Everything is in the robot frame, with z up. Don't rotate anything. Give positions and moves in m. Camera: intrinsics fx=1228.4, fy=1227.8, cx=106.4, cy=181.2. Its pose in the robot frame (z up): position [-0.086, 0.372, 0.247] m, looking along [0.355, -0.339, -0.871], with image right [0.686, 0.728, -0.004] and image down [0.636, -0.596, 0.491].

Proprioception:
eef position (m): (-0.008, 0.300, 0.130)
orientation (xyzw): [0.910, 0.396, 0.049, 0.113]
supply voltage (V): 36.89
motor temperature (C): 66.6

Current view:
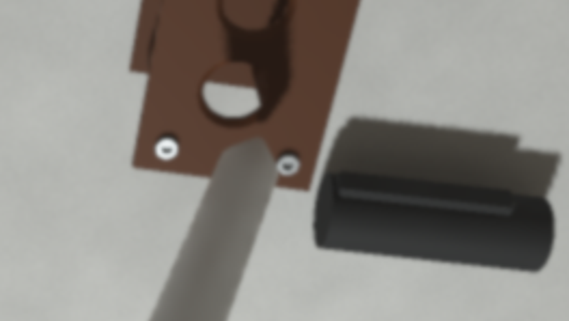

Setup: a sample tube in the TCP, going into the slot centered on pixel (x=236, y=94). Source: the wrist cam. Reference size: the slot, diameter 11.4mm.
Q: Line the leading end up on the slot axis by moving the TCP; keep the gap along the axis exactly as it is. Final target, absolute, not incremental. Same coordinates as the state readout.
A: (-0.016, 0.302, 0.130)
